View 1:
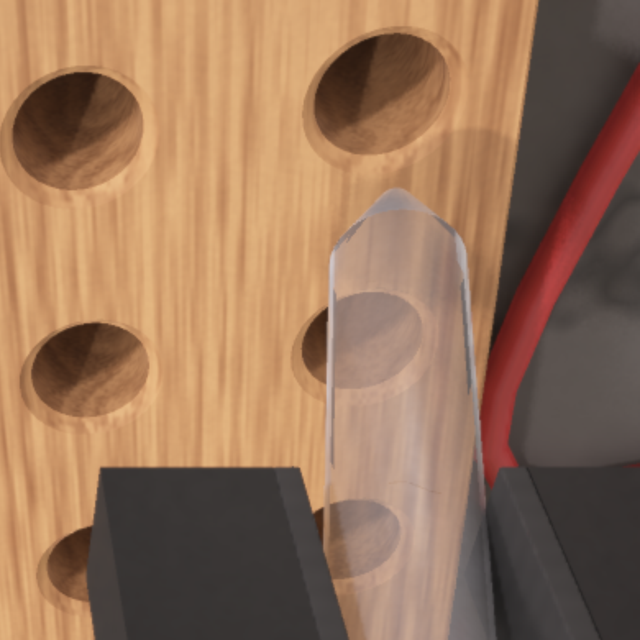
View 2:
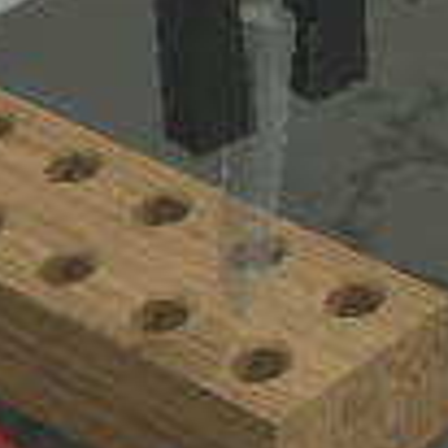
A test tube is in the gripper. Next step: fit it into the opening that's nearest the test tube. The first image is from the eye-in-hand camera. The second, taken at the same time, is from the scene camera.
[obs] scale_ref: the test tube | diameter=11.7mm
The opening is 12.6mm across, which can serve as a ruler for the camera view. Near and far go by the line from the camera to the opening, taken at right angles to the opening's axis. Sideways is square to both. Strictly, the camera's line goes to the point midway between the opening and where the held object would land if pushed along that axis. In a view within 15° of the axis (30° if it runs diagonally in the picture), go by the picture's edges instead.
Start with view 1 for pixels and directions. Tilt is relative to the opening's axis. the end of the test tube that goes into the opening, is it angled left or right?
right
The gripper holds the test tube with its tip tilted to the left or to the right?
The tip is tilted to the right.
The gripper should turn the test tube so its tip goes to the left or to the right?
So the tip goes to the left.
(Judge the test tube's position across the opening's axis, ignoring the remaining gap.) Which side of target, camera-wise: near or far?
Far.
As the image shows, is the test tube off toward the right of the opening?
No
